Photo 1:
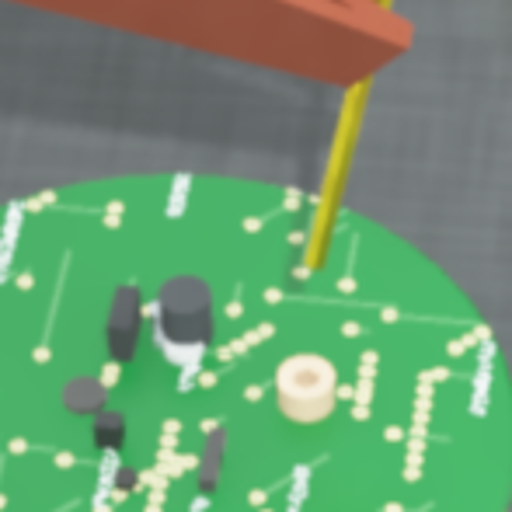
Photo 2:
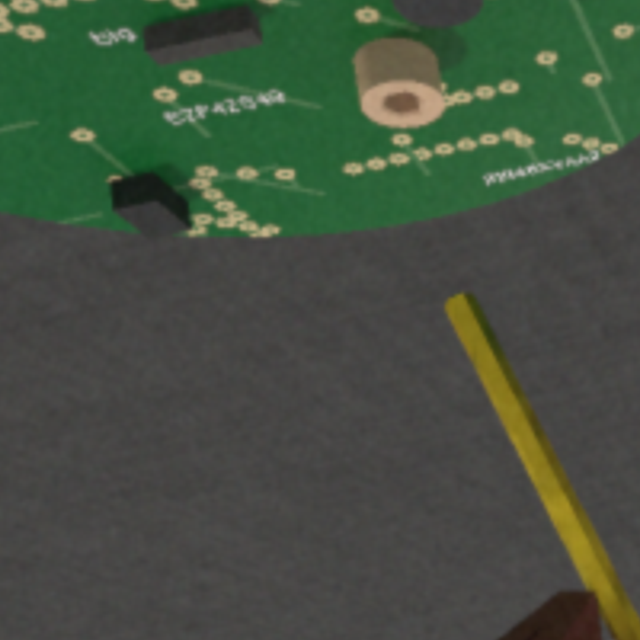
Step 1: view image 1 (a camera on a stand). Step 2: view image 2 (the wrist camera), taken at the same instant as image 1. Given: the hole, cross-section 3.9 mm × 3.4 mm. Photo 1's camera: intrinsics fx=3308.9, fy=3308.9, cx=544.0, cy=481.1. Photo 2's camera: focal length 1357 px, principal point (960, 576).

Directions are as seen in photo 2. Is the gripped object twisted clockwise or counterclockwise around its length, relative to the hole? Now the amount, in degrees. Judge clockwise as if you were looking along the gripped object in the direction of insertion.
Unclear from this view: somewhere between 23° clockwise and 14° counterclockwise. A closer look or another angle would help.

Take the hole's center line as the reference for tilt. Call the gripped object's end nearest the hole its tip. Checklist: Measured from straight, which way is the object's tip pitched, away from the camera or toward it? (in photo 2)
The tip is pitched 7° toward the camera.

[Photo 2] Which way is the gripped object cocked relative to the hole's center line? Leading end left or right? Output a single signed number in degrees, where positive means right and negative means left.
-16
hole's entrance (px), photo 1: (305, 377)
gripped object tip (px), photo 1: (314, 264)
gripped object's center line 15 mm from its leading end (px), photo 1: (337, 171)
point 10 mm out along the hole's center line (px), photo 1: (304, 328)
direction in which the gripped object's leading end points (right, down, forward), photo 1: [-0.24, 0.77, 0.59]
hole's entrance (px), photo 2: (403, 104)
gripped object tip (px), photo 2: (458, 298)
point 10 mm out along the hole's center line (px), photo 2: (418, 194)
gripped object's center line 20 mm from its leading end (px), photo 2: (551, 482)
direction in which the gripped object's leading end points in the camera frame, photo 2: [-0.45, -0.89, 0.00]
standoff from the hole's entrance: 20.9 mm
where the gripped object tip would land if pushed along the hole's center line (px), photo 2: (425, 108)
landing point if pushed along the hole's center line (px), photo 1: (317, 368)

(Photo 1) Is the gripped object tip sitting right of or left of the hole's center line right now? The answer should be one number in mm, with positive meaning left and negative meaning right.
-1.7

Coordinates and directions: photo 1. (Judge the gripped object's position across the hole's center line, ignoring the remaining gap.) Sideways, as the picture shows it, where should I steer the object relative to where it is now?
Further left
